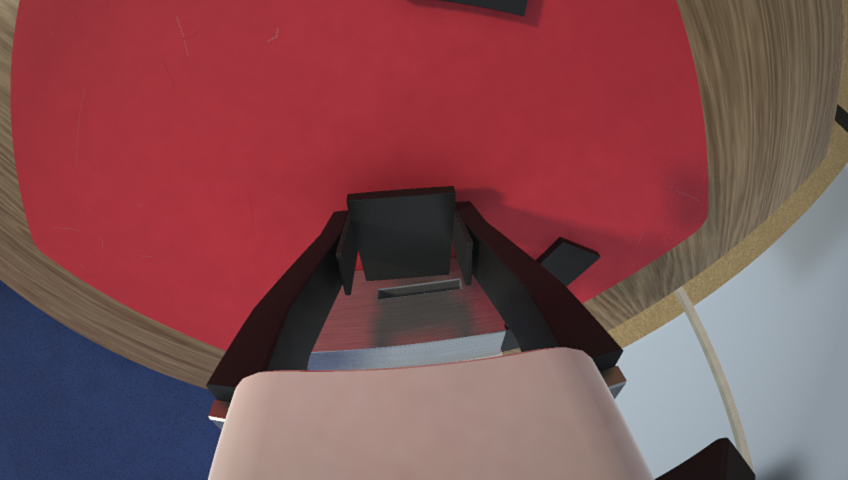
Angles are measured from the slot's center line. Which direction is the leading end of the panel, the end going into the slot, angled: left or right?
left

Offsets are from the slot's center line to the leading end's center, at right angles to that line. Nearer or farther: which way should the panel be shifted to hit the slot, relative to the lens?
Nearer

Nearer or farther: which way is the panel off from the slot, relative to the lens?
Farther

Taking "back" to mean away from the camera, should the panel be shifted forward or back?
forward

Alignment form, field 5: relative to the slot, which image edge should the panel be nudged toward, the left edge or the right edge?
Right edge

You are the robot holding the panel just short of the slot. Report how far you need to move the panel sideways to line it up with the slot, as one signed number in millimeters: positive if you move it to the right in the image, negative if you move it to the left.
+4.9 mm
